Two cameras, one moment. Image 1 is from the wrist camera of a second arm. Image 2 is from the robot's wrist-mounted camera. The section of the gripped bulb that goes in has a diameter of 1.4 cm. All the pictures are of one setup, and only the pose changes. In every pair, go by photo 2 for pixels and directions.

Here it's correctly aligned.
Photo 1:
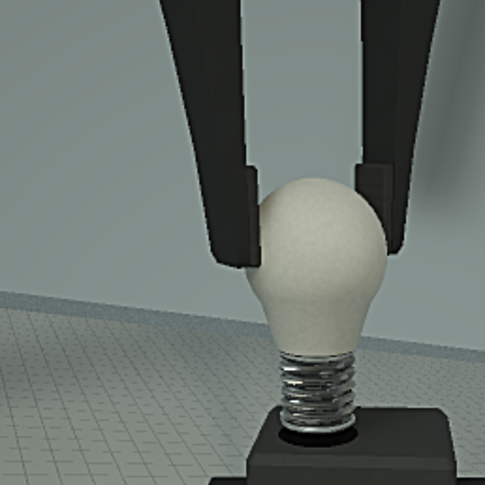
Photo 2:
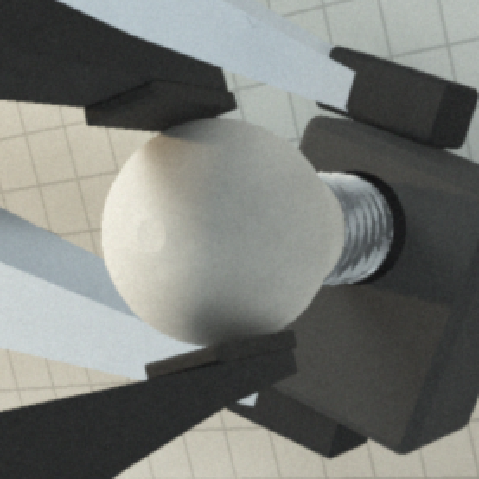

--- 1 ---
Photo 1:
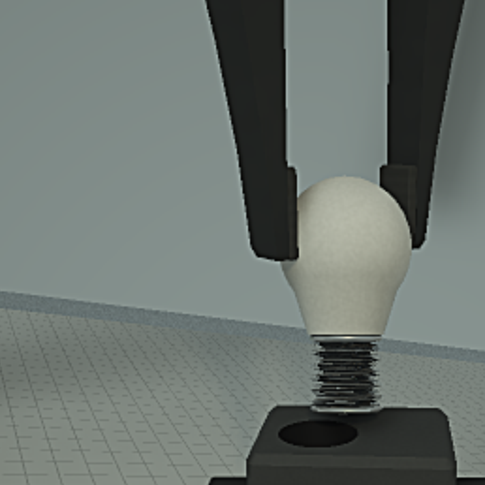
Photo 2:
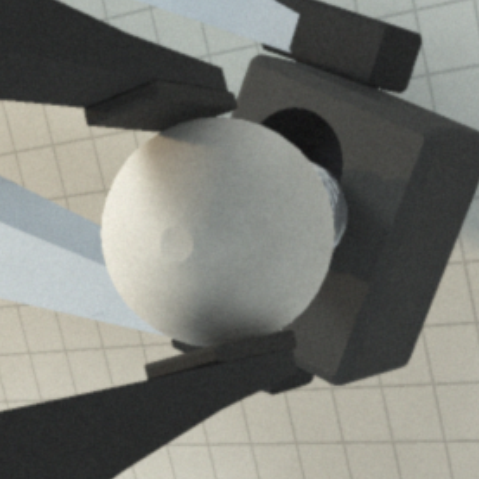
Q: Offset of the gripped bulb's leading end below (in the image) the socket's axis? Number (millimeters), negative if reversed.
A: +6.2
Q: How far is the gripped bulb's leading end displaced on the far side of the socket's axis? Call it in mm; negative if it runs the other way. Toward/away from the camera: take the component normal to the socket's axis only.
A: -2.5
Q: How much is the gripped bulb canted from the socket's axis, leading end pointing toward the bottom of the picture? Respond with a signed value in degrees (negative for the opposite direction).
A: -4

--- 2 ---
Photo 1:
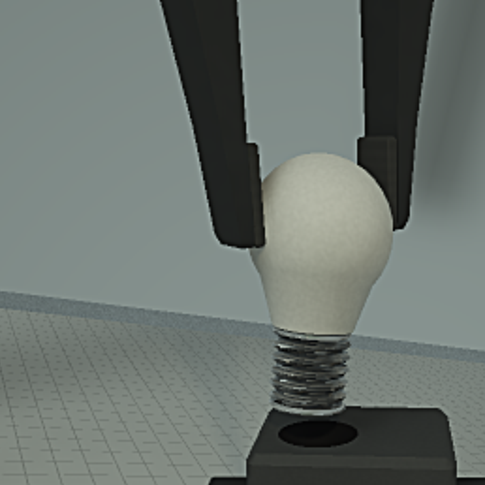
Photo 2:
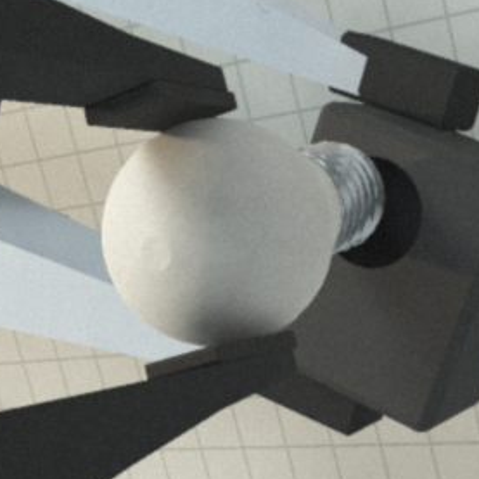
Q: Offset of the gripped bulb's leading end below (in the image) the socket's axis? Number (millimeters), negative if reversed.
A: -2.7
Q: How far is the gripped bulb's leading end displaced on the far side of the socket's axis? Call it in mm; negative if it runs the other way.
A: +1.6
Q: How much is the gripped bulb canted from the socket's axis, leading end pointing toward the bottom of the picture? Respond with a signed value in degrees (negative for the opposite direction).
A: -6

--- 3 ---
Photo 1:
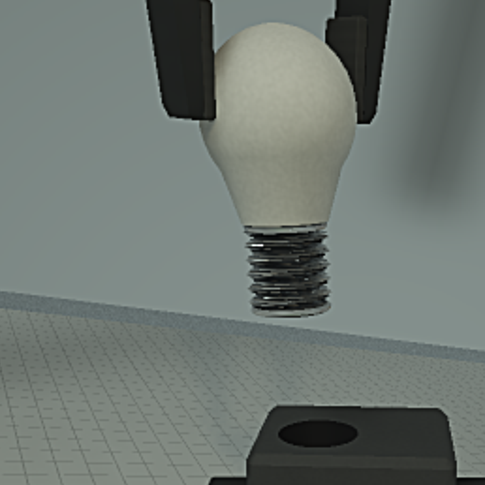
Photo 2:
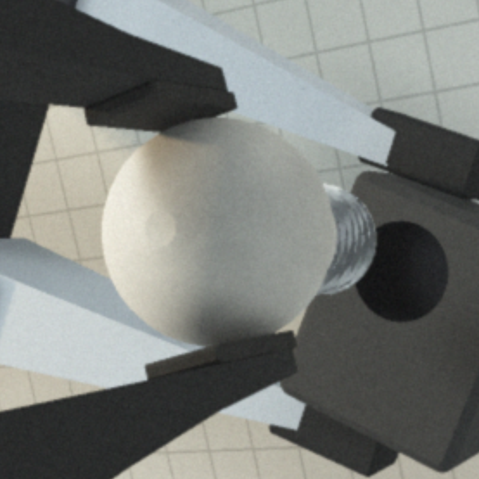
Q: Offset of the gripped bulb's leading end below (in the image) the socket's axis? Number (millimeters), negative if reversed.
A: -4.8
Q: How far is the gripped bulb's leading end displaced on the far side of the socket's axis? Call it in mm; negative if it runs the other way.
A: +1.0
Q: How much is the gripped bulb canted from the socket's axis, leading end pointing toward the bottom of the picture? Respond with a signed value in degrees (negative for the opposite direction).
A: +2

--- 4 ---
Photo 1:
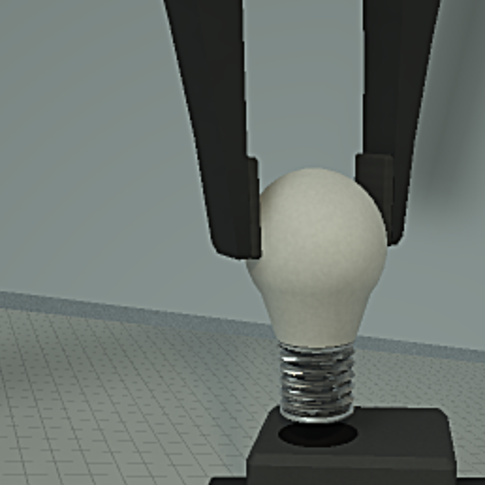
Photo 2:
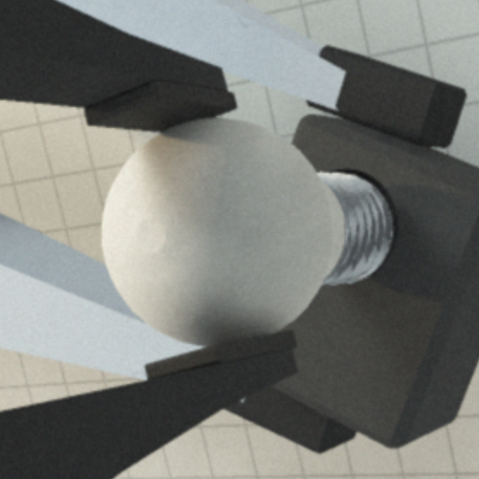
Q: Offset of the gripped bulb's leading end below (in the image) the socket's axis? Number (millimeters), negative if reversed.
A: +0.4
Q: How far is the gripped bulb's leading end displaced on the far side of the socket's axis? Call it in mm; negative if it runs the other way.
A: -1.7
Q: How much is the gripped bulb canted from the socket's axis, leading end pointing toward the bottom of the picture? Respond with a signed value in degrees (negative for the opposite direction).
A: 0

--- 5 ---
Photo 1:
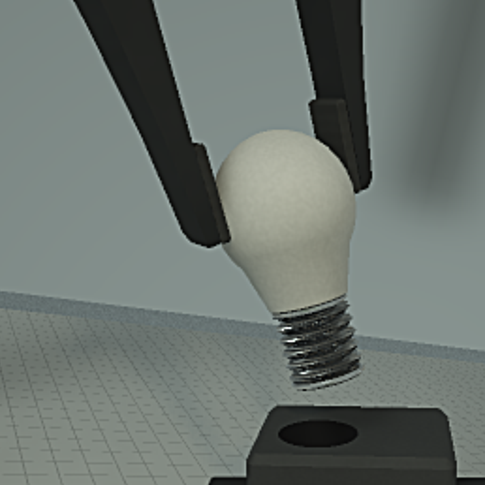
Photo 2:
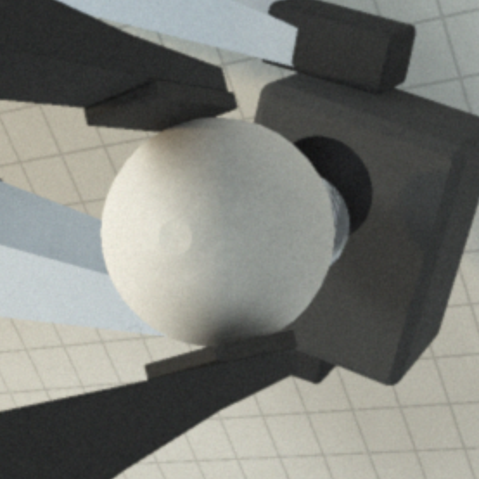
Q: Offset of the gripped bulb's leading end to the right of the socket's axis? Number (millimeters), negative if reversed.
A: +0.9
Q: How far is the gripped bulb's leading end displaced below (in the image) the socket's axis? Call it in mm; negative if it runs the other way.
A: +2.2
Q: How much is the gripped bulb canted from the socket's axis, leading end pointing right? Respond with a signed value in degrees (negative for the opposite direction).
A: -5
